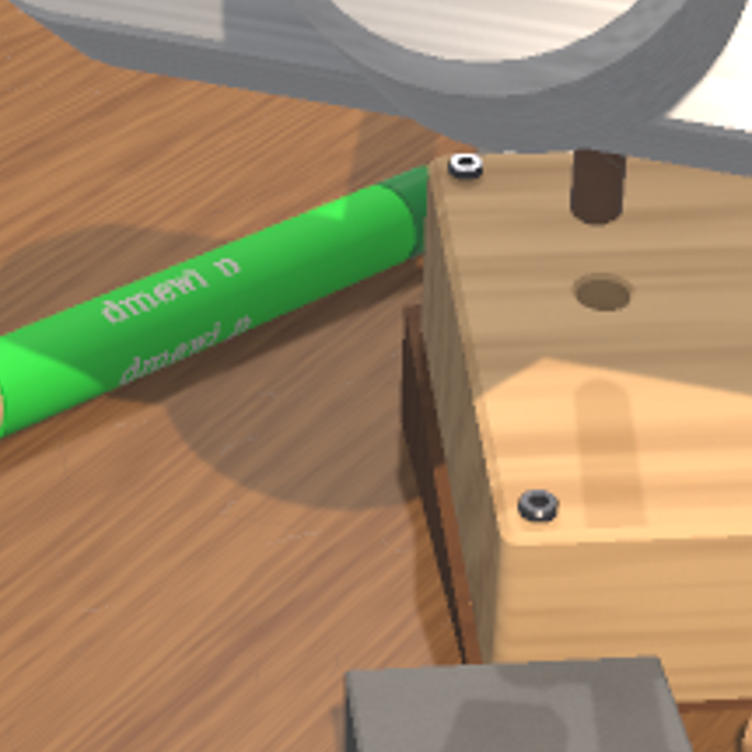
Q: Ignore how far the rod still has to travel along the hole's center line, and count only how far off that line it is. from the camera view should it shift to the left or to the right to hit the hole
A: to the right
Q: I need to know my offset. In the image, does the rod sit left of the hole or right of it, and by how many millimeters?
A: Left of it, 2.2 mm
